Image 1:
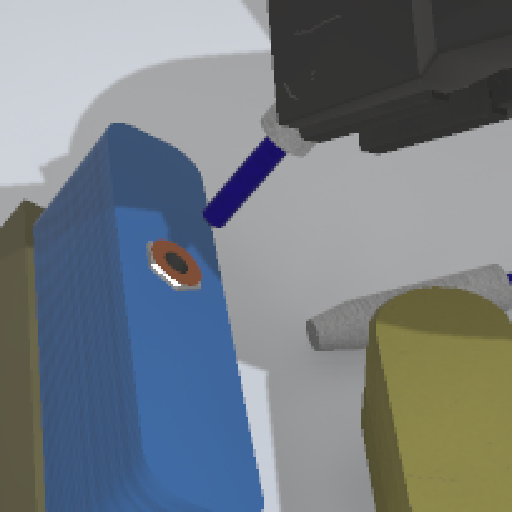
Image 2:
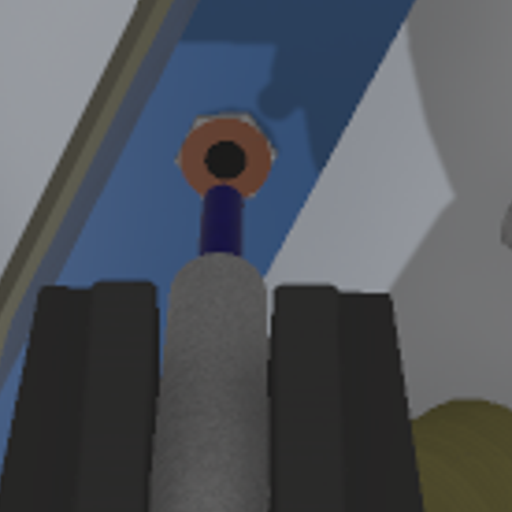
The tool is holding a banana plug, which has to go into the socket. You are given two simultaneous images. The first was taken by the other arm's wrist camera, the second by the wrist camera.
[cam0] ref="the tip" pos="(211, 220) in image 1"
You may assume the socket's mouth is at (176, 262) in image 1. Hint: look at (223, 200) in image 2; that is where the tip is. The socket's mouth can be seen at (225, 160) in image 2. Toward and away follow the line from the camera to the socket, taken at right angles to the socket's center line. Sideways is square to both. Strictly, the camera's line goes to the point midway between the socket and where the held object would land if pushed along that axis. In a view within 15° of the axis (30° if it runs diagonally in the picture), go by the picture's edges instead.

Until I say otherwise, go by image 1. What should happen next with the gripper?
It's lined up and straight, so slide it straight in.
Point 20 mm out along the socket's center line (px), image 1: (254, 171)
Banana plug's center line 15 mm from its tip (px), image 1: (271, 150)
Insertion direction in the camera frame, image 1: [-0.51, 0.67, 0.53]
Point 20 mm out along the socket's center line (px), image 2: (221, 256)
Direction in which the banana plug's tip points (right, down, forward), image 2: [0.00, -0.24, 0.97]
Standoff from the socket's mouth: 0.0093 m
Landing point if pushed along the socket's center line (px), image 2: (225, 159)
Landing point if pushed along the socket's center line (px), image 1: (175, 262)

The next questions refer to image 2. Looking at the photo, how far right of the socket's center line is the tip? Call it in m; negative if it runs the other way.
-0.0001
